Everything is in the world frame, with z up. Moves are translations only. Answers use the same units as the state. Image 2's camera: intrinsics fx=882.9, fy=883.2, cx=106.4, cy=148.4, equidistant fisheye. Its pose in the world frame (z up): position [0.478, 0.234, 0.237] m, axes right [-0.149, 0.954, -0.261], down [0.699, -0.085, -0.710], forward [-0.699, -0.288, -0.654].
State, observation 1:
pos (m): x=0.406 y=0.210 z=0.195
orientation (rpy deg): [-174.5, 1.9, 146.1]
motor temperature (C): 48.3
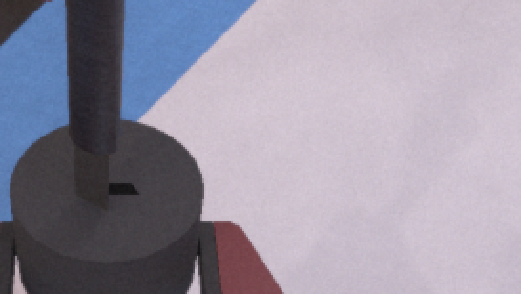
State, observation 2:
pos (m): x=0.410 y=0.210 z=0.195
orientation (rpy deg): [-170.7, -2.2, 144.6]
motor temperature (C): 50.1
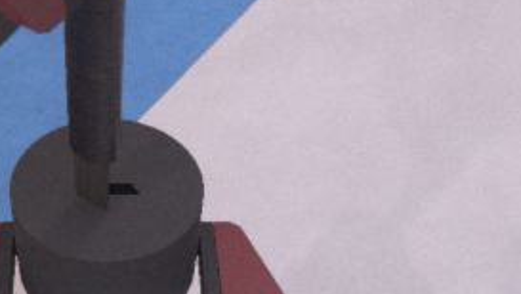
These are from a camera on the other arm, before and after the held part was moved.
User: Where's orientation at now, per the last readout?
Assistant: [-170.7, -2.2, 144.6]

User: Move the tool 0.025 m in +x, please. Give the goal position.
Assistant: x=0.435 y=0.210 z=0.195

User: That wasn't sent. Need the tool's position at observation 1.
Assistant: x=0.406 y=0.210 z=0.195
